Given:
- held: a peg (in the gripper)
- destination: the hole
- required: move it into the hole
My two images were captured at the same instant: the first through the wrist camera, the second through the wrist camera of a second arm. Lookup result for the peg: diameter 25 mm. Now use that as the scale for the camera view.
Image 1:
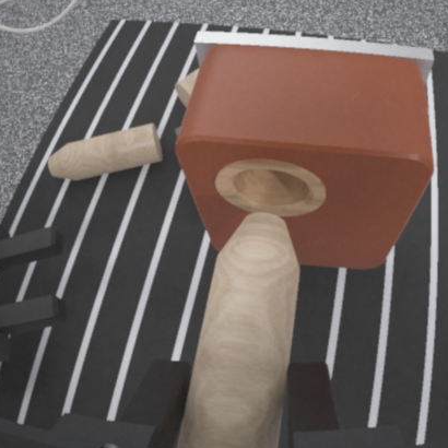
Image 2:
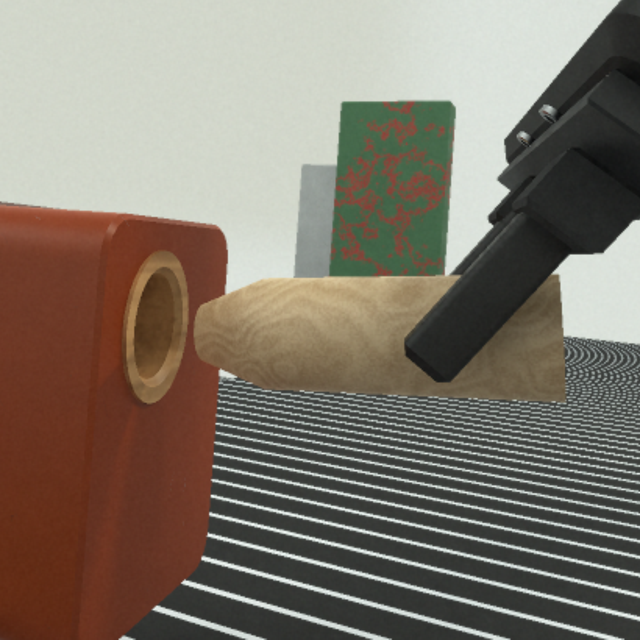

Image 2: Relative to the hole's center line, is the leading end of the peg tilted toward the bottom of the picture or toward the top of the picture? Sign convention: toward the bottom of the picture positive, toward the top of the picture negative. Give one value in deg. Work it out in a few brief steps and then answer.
Leading end at (204, 332)
50 mm back along its center line: (427, 335)
If it were straight, that would be at (427, 360)
The difference has a component of 24.5 px toward the top of the picture
At about 4.81 px/mm, that's 24.5 / 4.81 = 5.1 mm
Its tail end leans asin(5.1 / 50) = 6° that way, so its leading end points toward the bottom of the picture
Answer: 6
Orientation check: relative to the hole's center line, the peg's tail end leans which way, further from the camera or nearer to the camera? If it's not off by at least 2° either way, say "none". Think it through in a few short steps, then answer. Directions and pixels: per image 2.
If it were straight, the peg would be seen about 70° from end-on
It's seen about 69° from end-on
Its tail end leans 70 - 69 = 1° nearer to the camera, so its leading end points further from the camera
Answer: none
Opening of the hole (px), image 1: (270, 192)
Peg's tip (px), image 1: (265, 223)
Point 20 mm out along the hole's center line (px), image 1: (261, 248)
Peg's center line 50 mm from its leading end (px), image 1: (239, 380)
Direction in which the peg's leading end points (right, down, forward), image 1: [0.13, -0.75, 0.65]
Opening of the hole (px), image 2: (159, 326)
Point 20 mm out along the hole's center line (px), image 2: (239, 336)
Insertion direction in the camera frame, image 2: [-0.90, -0.06, 0.42]
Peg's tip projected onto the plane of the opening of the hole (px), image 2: (159, 326)
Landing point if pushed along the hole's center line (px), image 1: (269, 192)
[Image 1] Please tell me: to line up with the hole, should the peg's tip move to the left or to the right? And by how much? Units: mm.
0.0 mm
